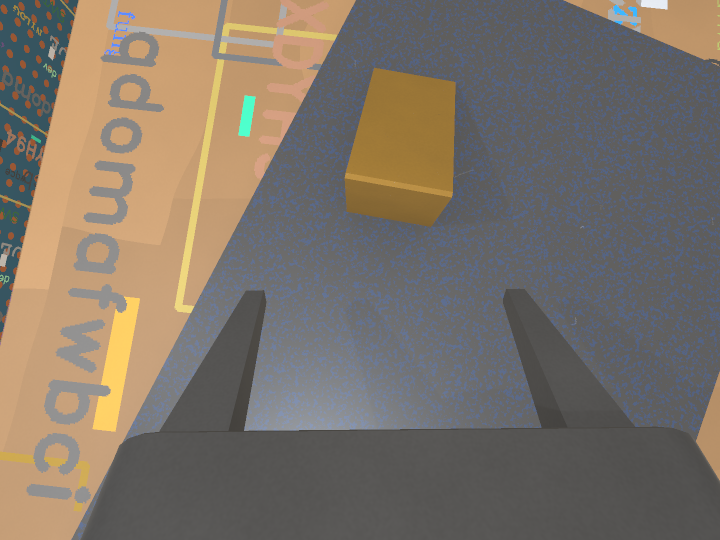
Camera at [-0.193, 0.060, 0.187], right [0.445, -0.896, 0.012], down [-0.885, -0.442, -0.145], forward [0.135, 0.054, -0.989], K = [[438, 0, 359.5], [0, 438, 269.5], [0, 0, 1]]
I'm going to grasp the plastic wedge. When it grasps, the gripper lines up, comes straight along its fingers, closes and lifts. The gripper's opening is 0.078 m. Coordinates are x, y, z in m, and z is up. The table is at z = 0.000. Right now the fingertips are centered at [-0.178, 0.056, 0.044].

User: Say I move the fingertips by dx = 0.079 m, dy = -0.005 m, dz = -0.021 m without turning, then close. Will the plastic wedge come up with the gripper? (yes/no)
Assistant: no
